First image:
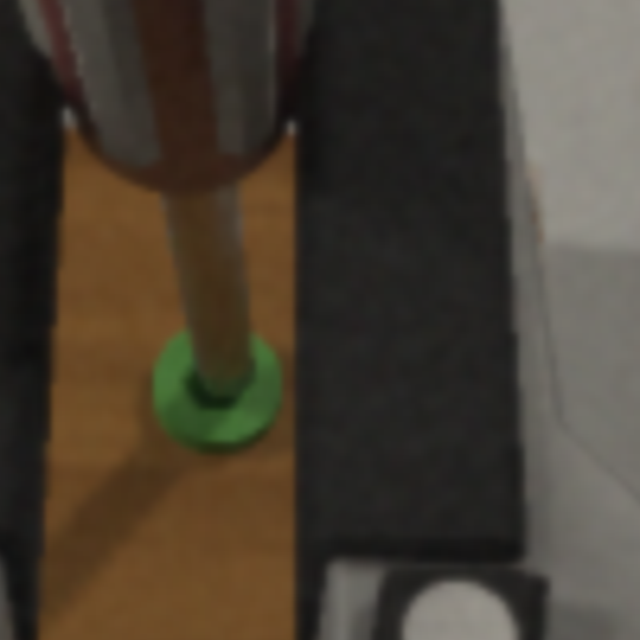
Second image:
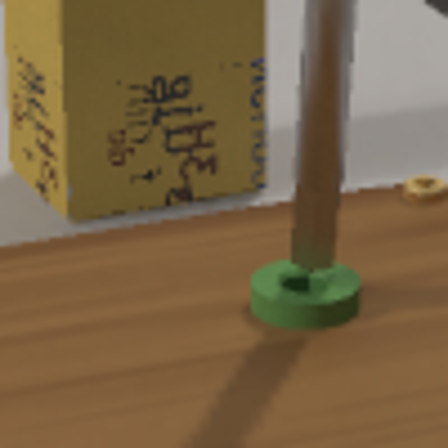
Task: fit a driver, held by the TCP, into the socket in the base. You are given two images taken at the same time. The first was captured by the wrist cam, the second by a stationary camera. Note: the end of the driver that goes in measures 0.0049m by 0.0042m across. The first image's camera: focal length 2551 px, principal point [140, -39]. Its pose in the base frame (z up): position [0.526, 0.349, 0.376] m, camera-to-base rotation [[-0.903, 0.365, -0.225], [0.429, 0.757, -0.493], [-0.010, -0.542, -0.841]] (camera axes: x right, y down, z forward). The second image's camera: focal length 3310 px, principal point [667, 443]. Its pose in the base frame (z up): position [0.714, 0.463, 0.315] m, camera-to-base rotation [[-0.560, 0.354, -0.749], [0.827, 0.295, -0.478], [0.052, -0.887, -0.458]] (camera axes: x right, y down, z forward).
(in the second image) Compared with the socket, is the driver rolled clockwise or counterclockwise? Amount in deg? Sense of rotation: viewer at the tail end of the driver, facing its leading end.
Hard to tell from this view: probably between 7° clockwise and 21° counterclockwise. I'd look again from closer, or from another side.

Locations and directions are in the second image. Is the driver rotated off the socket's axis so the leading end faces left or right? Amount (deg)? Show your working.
Leading end at [313, 260]
20 mm back along its center line: [324, 91]
If it were straight, that would be at [313, 68]
The difference has a component of 11.0 px right
At about 10.64 px/mm, that's 11.0 / 10.64 = 1.0 mm
Its tail end leans asin(1.0 / 20) = 3° that way, so its leading end points left
Answer: left, 3°

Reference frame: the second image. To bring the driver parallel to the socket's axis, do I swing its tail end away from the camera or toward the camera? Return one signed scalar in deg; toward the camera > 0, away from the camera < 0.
-13

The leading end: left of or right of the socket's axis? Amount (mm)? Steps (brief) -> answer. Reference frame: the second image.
Leading end at [313, 260], socket at [305, 281]
Gap along the axis ≈ 2.2 mm
Pushed straight in, it lands at [312, 280]
Its miss has a component of 7.1 px right
Scale that way ≈ 10.25 px/mm
Offset = 7.1 / 10.25 = 0.7 mm
Answer: right, 0.7 mm
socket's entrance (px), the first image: [217, 381]
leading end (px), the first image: [226, 372]
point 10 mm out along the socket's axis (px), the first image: [219, 331]
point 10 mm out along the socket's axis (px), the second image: [305, 186]
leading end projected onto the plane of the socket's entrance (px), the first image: [225, 383]
